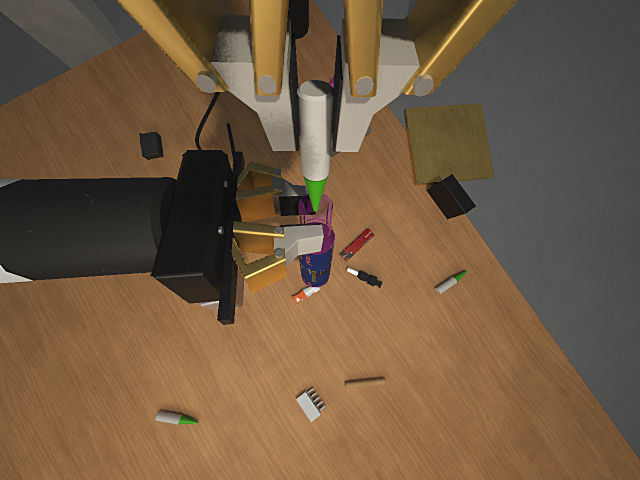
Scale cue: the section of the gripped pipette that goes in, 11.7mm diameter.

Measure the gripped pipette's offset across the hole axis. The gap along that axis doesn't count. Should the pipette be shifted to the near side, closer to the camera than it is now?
No
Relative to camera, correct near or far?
Far
